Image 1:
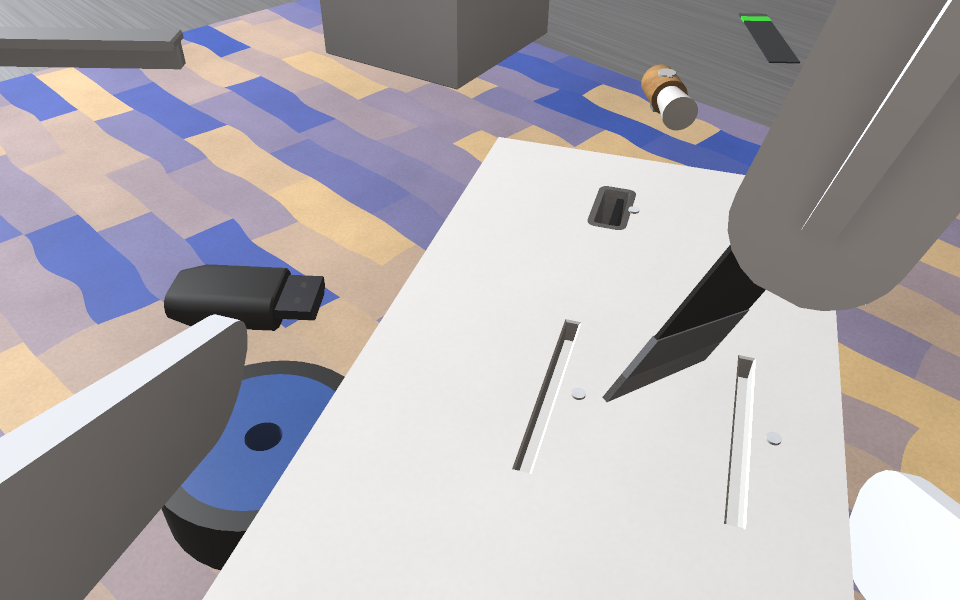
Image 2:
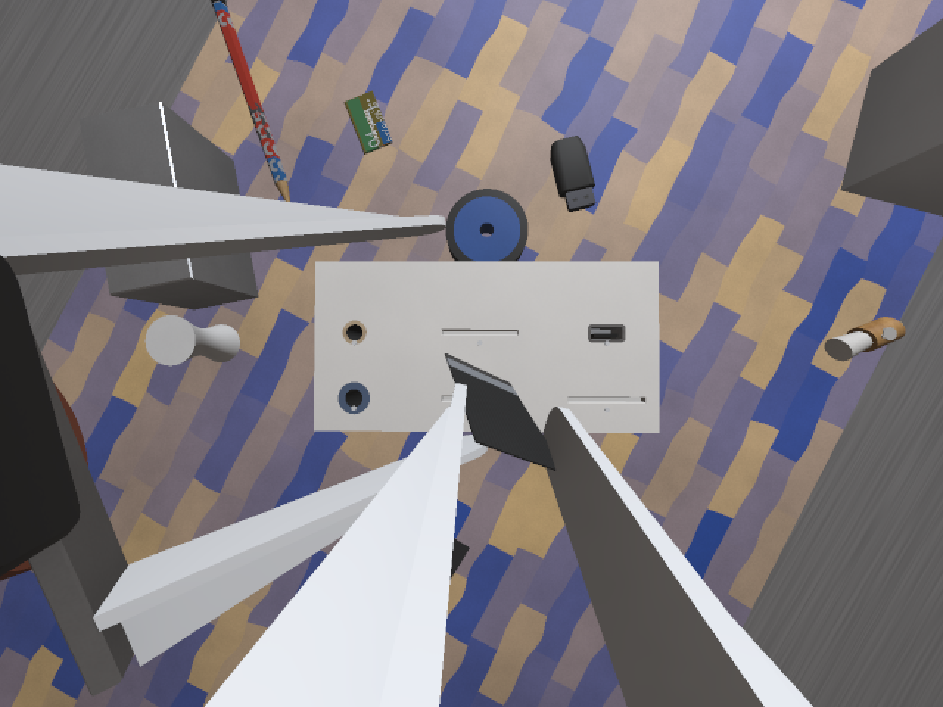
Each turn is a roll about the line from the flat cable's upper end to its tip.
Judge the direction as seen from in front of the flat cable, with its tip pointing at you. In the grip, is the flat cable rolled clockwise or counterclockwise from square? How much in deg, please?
18 deg counterclockwise
